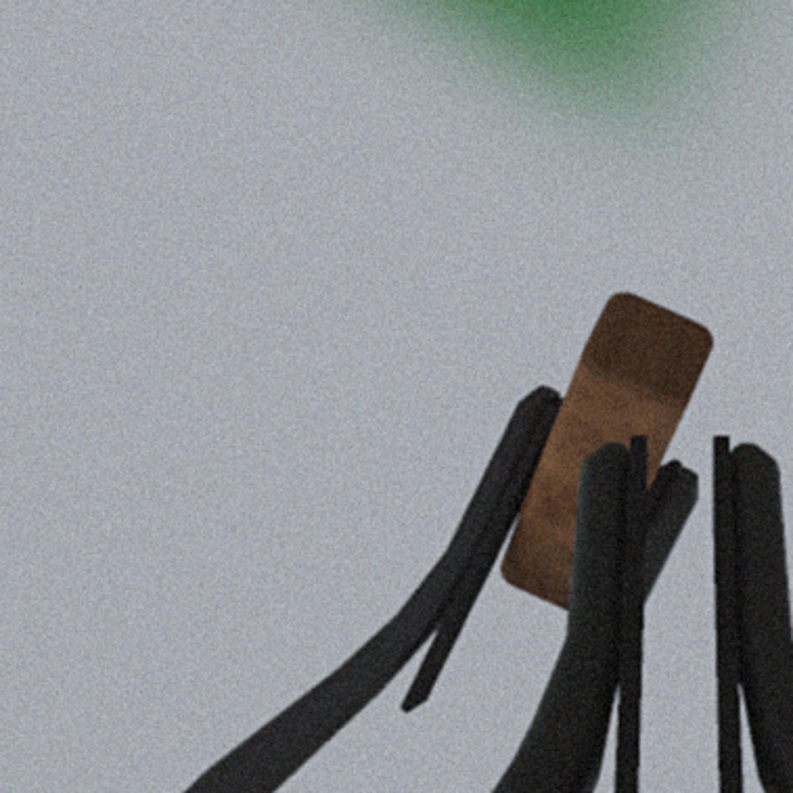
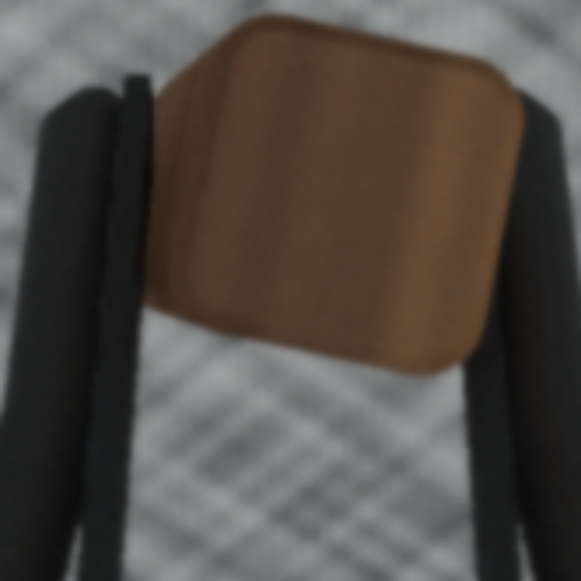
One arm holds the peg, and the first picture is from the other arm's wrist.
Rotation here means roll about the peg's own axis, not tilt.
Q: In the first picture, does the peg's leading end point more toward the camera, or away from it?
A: Toward
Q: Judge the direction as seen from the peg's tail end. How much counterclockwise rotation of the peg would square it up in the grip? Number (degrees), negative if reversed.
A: 12
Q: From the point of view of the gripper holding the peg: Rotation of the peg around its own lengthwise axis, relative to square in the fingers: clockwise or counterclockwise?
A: Clockwise
